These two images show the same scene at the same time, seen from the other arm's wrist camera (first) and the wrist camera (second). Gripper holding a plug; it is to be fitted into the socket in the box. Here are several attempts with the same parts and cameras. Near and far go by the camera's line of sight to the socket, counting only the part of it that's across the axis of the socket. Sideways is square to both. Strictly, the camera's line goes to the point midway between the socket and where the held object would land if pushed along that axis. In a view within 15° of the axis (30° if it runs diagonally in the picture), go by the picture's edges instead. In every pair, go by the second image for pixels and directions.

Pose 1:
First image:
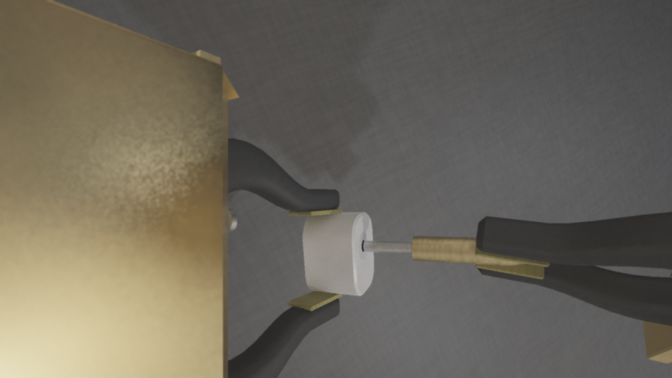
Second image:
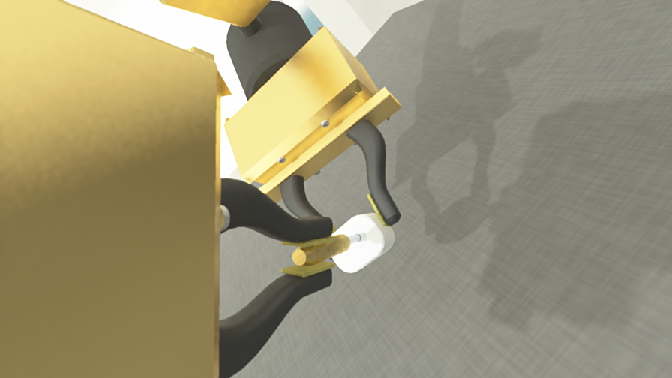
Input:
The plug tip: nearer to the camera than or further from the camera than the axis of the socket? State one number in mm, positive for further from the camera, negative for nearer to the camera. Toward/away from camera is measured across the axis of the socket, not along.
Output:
0.0
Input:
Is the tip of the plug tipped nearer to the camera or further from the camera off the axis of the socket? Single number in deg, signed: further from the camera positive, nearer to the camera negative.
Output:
0
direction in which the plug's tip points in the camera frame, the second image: [0.41, 0.00, 0.91]

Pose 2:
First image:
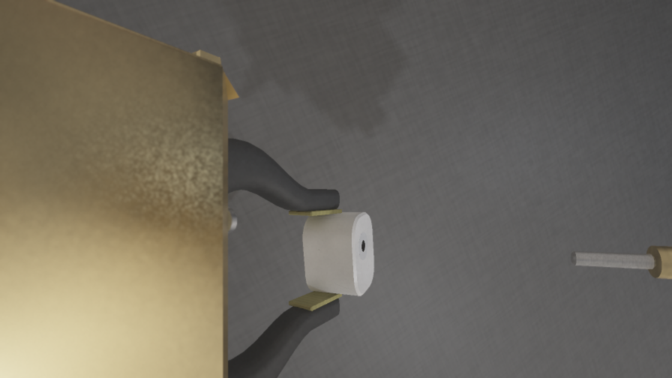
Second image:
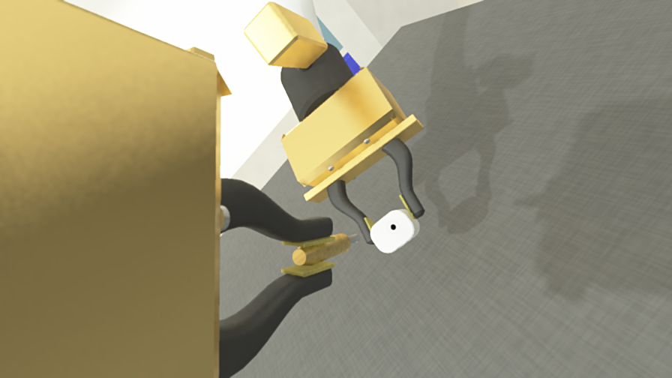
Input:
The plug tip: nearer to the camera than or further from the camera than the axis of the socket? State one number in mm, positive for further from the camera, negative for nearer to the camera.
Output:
0.9
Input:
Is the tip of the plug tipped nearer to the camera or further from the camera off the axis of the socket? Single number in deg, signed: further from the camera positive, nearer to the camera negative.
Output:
0
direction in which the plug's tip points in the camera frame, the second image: [0.41, 0.00, 0.91]

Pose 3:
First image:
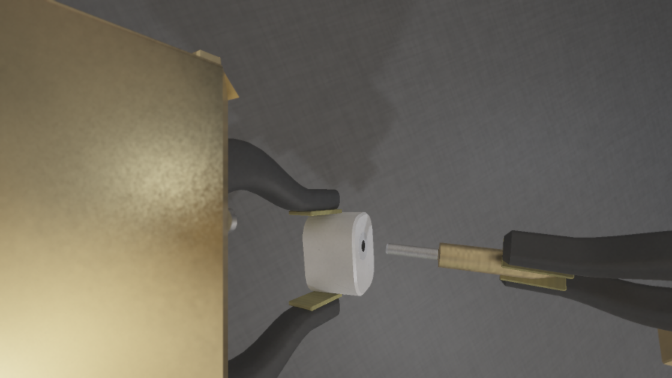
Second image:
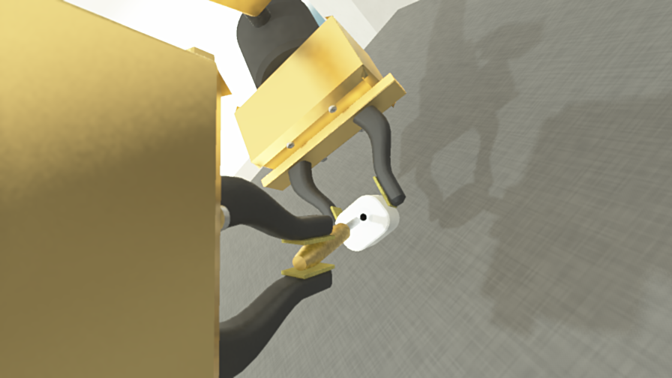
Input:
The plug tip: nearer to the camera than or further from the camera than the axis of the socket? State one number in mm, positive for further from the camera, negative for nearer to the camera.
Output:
0.3
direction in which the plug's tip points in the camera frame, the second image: [0.41, -0.20, 0.89]

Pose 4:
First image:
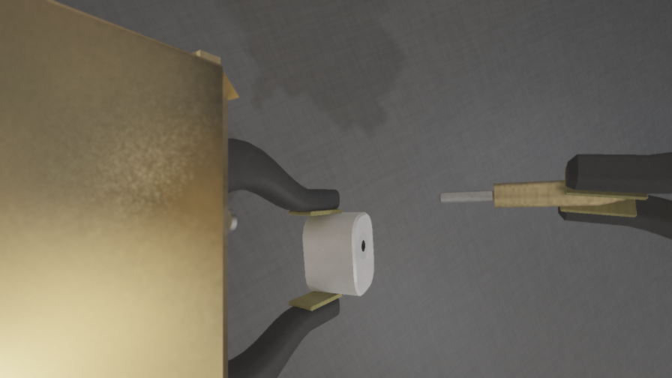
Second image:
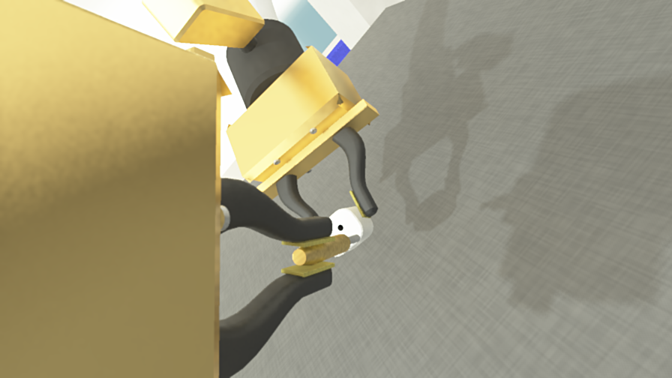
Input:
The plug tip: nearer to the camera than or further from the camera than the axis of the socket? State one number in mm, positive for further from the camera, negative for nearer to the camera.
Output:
-18.9
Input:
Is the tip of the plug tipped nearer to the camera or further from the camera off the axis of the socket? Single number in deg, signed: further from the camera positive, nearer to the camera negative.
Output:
1
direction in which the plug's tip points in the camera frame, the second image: [0.41, 0.00, 0.91]

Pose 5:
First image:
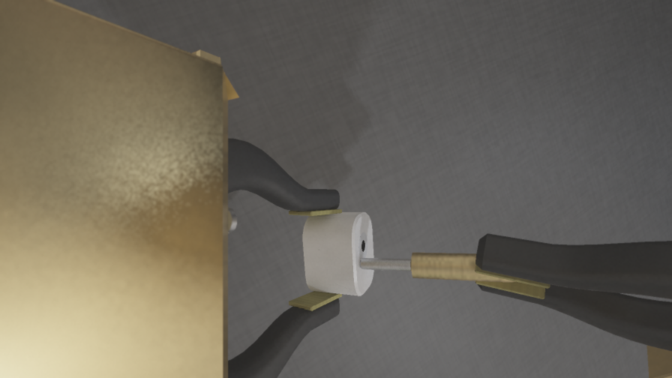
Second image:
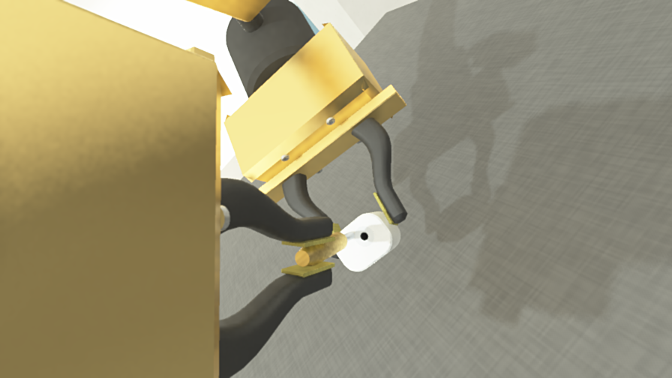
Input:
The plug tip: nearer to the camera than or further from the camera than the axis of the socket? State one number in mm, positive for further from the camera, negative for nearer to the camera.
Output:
6.2
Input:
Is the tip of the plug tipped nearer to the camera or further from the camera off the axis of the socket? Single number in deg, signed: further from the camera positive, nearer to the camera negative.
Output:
2
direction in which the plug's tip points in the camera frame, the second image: [0.34, -0.02, 0.94]
